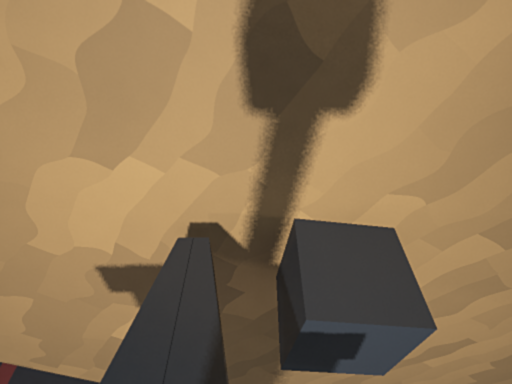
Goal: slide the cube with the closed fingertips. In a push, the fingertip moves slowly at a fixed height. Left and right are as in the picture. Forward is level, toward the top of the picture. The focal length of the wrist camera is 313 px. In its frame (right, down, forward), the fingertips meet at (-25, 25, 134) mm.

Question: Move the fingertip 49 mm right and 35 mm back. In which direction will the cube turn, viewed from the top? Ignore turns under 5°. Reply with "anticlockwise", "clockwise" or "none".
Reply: anticlockwise

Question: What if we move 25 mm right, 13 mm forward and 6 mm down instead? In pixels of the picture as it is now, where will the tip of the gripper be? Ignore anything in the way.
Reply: (254, 219)

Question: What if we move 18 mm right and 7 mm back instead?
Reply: (238, 258)
